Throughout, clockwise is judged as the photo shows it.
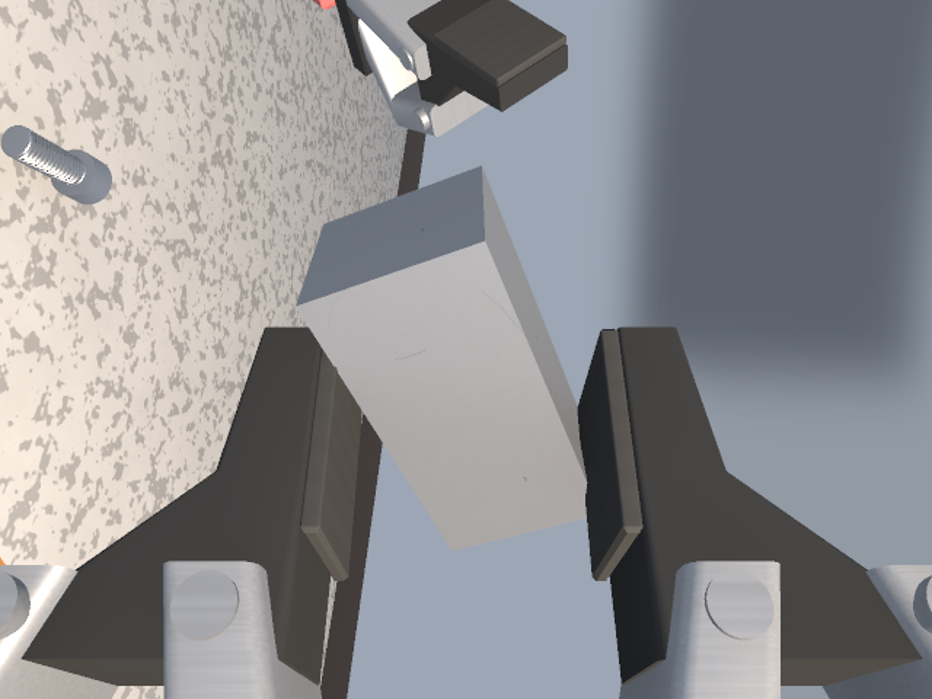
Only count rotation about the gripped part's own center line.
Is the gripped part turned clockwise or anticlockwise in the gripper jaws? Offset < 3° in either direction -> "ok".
Anticlockwise
